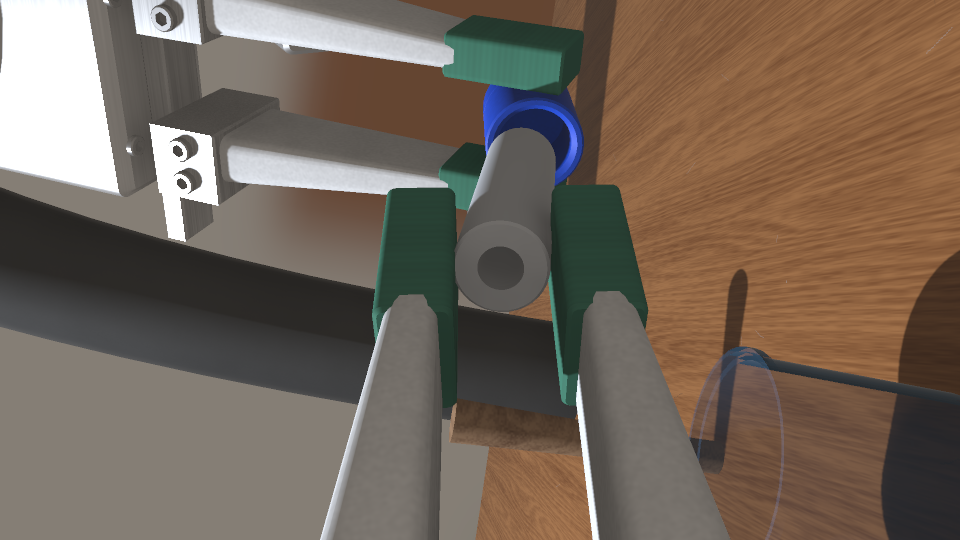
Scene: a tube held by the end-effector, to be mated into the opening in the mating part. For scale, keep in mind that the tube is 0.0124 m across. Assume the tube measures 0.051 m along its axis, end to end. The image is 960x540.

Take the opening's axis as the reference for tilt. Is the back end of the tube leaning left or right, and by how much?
Left, 5°
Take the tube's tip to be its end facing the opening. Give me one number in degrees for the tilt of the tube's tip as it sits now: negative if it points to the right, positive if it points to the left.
-5°
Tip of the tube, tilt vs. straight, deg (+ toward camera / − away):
-8°
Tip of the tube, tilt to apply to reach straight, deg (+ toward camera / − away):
8°
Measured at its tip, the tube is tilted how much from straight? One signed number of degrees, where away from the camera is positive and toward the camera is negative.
+8°
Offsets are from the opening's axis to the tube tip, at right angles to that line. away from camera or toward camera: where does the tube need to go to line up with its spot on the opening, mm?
away from camera, 2.9 mm
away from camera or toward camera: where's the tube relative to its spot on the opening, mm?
toward camera, 2.9 mm
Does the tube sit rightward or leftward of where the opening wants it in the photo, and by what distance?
Leftward, 3.0 mm
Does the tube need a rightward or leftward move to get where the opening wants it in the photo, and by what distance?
Rightward, 3.0 mm
